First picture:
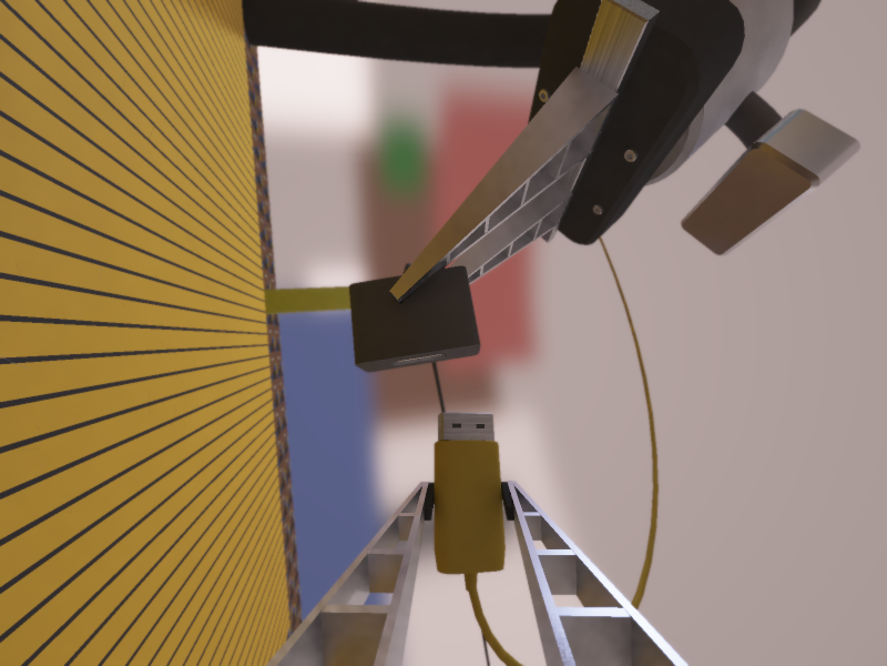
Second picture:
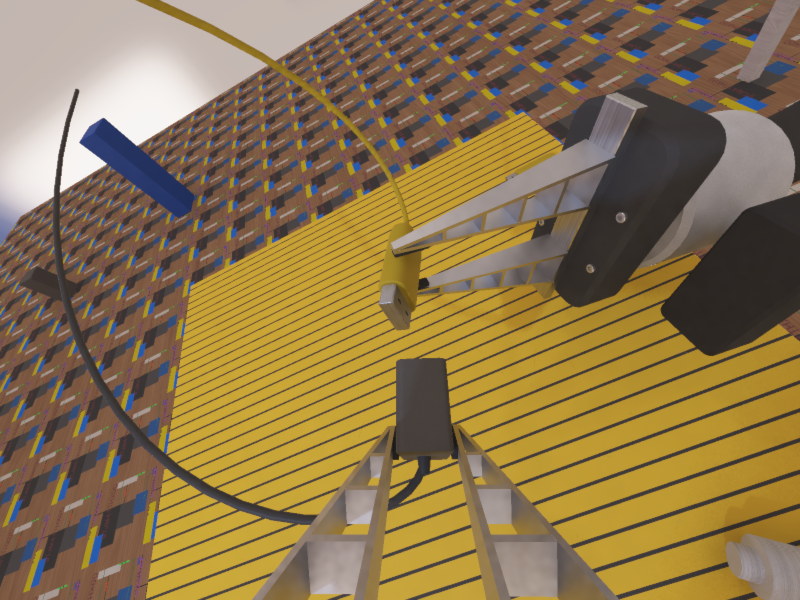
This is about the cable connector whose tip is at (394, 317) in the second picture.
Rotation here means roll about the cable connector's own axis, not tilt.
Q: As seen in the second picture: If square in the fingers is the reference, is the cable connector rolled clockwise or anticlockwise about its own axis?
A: Anticlockwise
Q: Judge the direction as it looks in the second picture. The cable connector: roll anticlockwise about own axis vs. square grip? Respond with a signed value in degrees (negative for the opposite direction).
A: 17
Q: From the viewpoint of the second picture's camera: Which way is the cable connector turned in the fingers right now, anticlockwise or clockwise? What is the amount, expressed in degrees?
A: Anticlockwise, 17°
